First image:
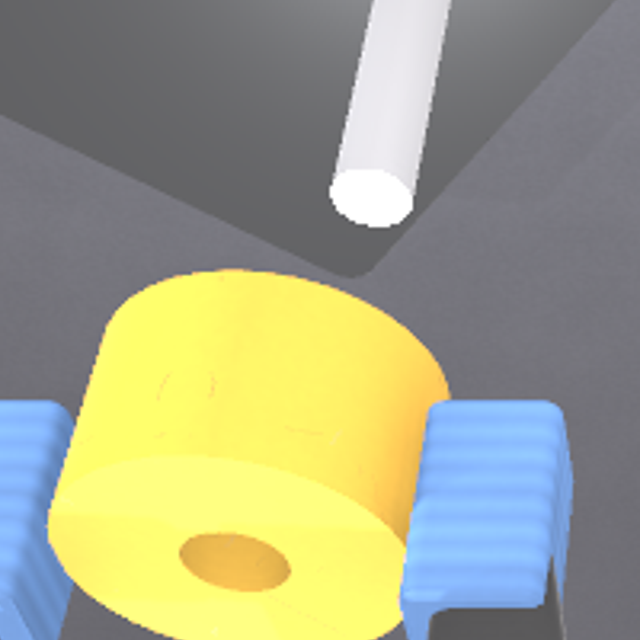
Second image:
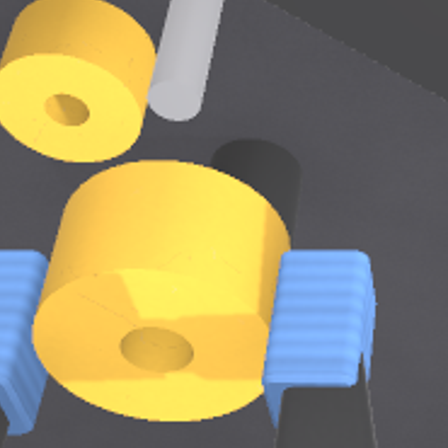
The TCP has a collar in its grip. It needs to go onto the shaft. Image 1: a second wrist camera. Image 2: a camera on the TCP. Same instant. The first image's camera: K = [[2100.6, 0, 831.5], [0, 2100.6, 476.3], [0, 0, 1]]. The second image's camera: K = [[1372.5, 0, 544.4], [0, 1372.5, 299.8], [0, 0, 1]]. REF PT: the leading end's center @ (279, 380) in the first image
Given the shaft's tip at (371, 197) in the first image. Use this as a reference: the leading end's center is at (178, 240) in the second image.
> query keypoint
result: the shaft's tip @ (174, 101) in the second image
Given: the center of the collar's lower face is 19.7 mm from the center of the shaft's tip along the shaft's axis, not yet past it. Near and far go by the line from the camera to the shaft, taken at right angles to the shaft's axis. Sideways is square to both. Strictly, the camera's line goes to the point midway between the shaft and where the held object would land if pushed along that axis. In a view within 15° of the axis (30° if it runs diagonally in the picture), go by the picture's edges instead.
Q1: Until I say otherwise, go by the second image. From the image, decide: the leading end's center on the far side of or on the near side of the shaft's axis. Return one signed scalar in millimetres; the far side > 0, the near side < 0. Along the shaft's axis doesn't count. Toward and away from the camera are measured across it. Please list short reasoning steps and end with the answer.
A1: The second image: leading end at (178, 240), shaft at (174, 101)
The first image: leading end at (279, 380), shaft at (371, 197)
Let g be the gap along the axis, d the offset away from the second image's camera, and s the offset to the right in the second image
s ≈ 3.6 mm
In the second image it looks 14.2 mm out along the axis: 0.69 g + 0.72 d - 0.01 s = 14.2
In the first image it looks 13.7 mm out along the axis: 0.73 g - 0.69 d - 0.03 s = 13.7
Solving: g = 19.7 mm, d = 0.9 mm
=> +0.9
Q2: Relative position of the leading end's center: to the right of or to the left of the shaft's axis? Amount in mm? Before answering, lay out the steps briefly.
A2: Leading end at (178, 240), shaft at (174, 101)
Gap along the axis ≈ 19.7 mm
Pushed straight on, it lands at (204, 113)
Its miss has a component of 32.7 px right
Scale that way ≈ 9.04 px/mm
Offset = 32.7 / 9.04 = 3.6 mm
=> Right, 3.6 mm
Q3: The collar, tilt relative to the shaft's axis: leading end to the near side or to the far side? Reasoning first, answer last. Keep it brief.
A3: If it were straight, the collar would be seen about 49° from end-on
It's seen about 47° from end-on
Its rear end leans 49 - 47 = 2° to the near side, so its leading end points to the far side
=> Far side
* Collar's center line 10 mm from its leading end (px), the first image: (250, 498)
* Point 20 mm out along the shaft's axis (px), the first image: (329, 401)
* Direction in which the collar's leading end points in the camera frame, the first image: [0.04, -0.81, 0.58]
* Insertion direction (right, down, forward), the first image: [0.01, -0.79, 0.61]
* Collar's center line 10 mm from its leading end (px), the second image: (164, 311)
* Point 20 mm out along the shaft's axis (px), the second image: (143, 230)
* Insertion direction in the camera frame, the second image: [-0.01, -0.77, 0.64]
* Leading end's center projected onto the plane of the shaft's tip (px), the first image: (325, 178)
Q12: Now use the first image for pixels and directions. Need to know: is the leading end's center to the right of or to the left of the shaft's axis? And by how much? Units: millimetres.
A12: Left, 3.6 mm
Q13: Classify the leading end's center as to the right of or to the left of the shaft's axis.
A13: Left
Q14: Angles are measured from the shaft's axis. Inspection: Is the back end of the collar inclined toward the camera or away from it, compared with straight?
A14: The back end is inclined 2° away from the camera.
